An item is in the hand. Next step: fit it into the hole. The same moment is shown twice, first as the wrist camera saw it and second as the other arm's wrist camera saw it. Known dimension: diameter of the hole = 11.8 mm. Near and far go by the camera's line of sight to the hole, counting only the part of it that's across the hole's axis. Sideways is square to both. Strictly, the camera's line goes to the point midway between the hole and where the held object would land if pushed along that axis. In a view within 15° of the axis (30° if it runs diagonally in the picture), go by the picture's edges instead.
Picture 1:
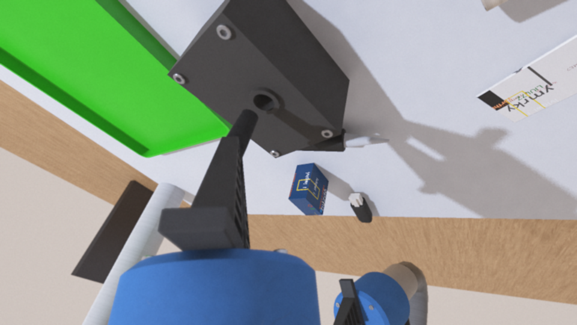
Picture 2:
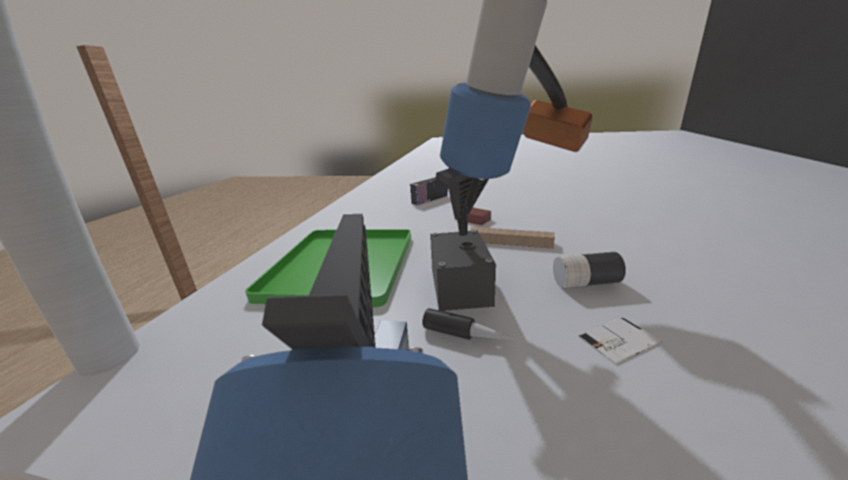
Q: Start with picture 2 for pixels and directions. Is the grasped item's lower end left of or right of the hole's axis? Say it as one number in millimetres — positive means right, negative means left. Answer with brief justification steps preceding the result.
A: Leading end at [463, 234], hole at [467, 244]
Gap along the axis ≈ 10.2 mm
Pushed straight in, it lands at [463, 243]
Its miss has a component of 3.7 px left
Scale that way ≈ 0.97 px/mm
Offset = 3.7 / 0.97 = 3.8 mm
Answer: -3.8
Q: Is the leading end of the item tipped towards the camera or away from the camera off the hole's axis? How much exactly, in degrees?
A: towards, 1°
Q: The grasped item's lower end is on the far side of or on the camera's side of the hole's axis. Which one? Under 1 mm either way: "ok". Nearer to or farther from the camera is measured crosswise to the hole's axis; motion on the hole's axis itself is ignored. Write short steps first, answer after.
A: Picture 2: leading end at [463, 234], hole at [467, 244]
Picture 1: leading end at [250, 115], hole at [263, 102]
Let g be the gap along the axis, d the offset away from picture 2's camera, and s the offset to the right in picture 2
s ≈ -3.8 mm
In picture 2 it looks 10.3 mm out along the axis: 0.91 g + 0.42 d = 10.3
In picture 1 it looks -4.1 mm across the axis (right is positive): -0.81 d + 0.59 s = -4.1
Solving: g = 10.3 mm, d = 2.3 mm
Answer: far side
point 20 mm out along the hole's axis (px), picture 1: [252, 131]
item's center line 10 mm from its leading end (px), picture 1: [242, 130]
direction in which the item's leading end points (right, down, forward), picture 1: [0.29, -0.81, 0.51]
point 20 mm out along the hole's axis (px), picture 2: [467, 226]
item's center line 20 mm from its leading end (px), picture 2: [461, 215]
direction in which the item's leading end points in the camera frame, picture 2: [0.11, 0.92, 0.37]
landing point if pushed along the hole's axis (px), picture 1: [255, 101]
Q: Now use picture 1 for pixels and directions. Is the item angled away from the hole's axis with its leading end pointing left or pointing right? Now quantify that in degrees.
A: right, 3°
